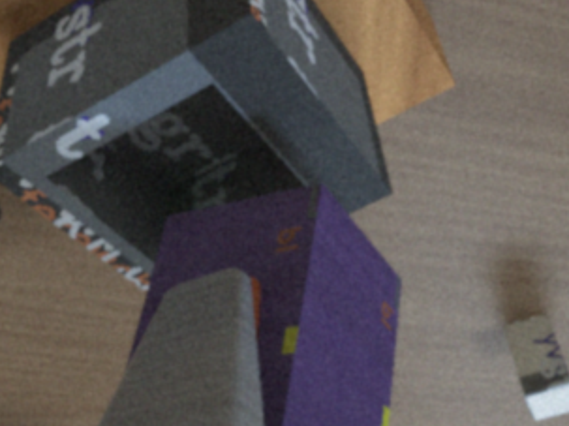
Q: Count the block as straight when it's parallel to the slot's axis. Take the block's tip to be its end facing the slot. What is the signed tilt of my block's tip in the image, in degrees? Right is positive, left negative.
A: 14.2°
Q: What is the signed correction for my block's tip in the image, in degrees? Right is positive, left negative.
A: -14.2°
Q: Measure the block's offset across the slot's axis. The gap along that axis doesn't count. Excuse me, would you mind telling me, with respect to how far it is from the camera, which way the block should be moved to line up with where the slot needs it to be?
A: Nearer the camera
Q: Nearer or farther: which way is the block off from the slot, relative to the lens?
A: Farther
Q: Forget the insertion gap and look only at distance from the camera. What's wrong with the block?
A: Too far from the camera.
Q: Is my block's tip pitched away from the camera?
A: No.
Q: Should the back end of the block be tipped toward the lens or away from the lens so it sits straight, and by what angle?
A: Toward the lens, 8.6°
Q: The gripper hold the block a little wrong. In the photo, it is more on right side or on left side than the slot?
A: Right side
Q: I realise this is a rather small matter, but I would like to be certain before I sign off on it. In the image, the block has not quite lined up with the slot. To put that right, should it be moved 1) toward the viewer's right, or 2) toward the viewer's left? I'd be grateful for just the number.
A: 2
